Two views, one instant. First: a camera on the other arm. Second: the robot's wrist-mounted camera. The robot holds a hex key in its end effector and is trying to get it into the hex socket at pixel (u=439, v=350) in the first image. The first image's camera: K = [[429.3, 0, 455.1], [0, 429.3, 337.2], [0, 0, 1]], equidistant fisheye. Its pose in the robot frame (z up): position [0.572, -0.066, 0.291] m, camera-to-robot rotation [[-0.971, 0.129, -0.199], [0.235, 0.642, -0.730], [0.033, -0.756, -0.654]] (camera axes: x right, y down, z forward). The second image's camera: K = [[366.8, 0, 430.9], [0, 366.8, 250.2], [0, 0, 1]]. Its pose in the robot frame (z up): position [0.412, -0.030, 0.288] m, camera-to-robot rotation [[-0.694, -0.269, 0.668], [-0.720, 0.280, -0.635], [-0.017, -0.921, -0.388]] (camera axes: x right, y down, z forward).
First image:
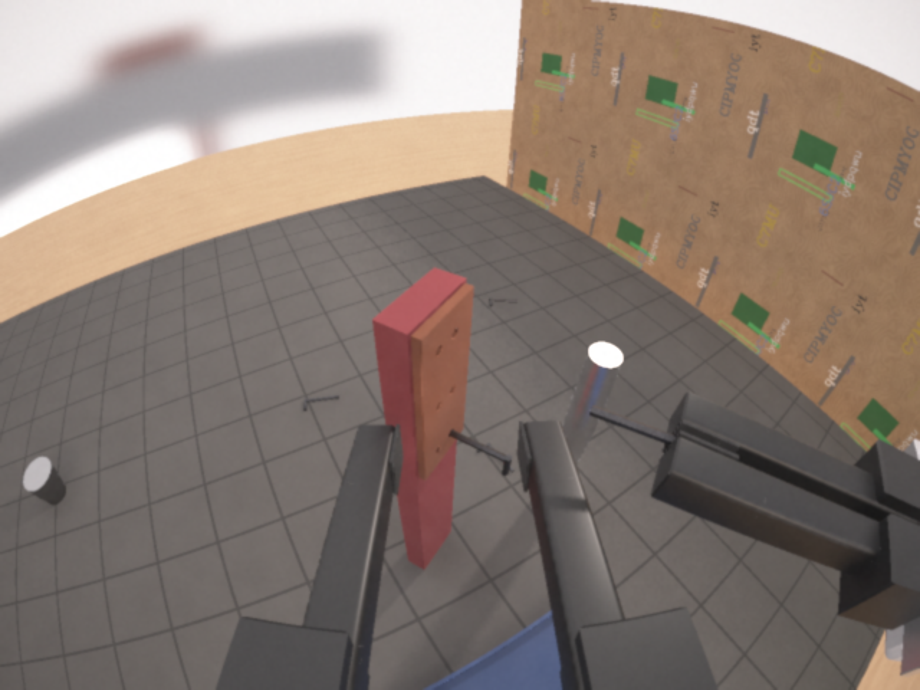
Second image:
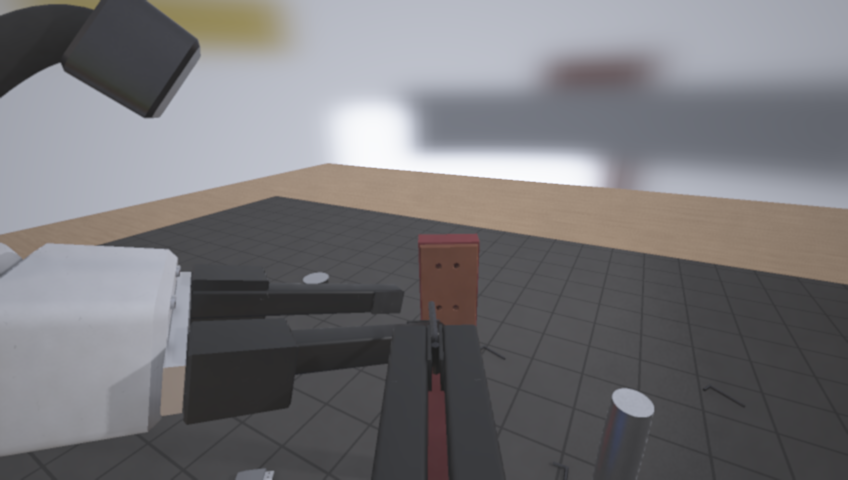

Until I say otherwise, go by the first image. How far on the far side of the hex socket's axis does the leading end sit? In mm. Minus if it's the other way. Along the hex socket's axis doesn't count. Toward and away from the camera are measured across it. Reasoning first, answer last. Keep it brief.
The first image: leading end at [590, 409], hex socket at [439, 350]
The second image: leading end at [431, 303], hex socket at [438, 266]
Let g be the gap along the axis, d the offset away from the first image's camera, and s the offset downward in the first image
s ≈ -1.0 mm
In the first image it looks 45.0 mm out along the axis: 0.92 g + 0.38 d = 45.0
In the second image it looks -4.1 mm across the axis (right is positive): 0.65 d - 0.76 s = -4.1
Solving: g = 52.0 mm, d = -7.5 mm
Answer: -7.5
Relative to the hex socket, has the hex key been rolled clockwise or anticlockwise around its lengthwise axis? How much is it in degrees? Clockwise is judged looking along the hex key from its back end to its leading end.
Can't tell exactly from this view: probably between 33° clockwise and 12° anticlockwise. A closer look or another angle would help.
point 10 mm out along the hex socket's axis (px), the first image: [466, 361]
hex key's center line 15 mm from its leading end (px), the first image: [639, 428]
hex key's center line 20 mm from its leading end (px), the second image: [433, 329]
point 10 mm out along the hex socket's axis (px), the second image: [439, 273]
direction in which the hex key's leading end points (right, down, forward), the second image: [-0.05, -0.39, 0.92]
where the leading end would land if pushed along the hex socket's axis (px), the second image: [431, 256]
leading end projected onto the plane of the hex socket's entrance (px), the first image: [432, 344]
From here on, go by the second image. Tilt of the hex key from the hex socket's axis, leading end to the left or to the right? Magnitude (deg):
2° left
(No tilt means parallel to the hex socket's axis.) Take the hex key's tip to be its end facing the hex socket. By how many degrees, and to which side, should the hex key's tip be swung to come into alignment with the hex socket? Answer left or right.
2 degrees, right
